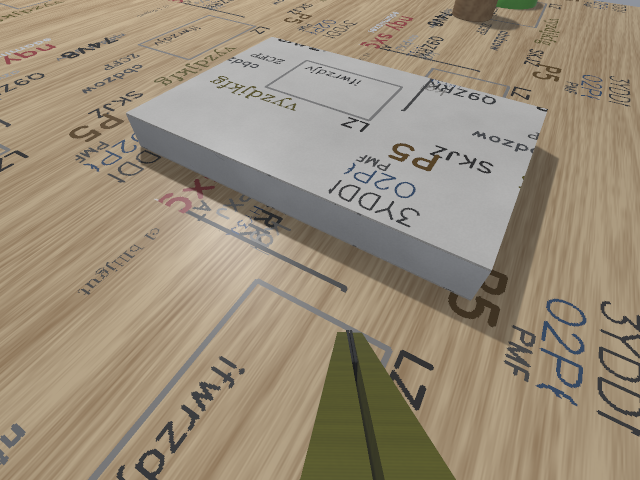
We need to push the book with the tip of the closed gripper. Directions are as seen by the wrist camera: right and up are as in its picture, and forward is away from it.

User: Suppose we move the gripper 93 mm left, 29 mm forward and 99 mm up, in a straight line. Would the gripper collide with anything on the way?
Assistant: No

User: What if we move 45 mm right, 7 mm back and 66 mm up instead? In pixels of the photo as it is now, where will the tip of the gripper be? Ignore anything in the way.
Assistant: (501, 127)
